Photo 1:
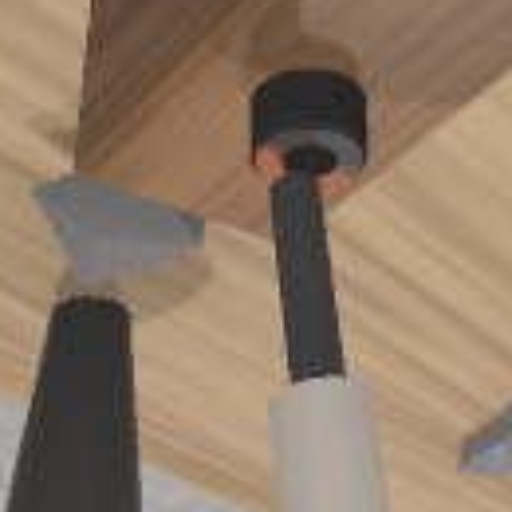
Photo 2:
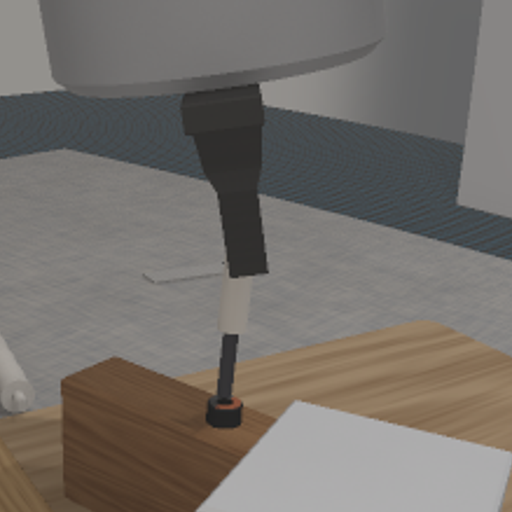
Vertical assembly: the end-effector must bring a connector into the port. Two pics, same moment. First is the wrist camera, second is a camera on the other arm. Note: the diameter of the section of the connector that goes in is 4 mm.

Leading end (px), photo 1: (293, 181)
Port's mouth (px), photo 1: (309, 161)
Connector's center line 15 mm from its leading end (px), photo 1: (315, 360)
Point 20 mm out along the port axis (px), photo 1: (315, 396)
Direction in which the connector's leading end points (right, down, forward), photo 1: [-0.15, -0.79, 0.60]
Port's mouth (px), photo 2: (224, 401)
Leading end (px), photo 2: (223, 396)
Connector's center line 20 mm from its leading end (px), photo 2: (232, 322)
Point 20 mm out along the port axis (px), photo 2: (229, 330)
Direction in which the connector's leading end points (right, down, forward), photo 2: [-0.12, 0.94, 0.32]
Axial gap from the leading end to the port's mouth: 0.002 m
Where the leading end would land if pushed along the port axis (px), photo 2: (223, 403)
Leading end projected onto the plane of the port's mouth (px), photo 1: (293, 158)
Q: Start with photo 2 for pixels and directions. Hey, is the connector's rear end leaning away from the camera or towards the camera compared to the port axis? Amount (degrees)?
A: 5° away
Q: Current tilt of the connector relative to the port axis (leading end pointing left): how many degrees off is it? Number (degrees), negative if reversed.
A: 3
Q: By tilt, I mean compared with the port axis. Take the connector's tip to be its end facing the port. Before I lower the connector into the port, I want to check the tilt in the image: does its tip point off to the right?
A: No
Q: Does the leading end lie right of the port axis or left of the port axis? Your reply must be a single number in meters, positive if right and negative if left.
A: 0.000
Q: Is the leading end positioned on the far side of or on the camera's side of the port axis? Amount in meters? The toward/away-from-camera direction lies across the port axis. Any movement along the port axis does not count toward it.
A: 0.001 m to the camera's side
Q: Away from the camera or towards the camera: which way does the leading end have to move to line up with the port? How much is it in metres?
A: 0.001 m away
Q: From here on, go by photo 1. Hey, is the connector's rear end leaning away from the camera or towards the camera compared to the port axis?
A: Away
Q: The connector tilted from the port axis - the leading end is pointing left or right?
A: Left
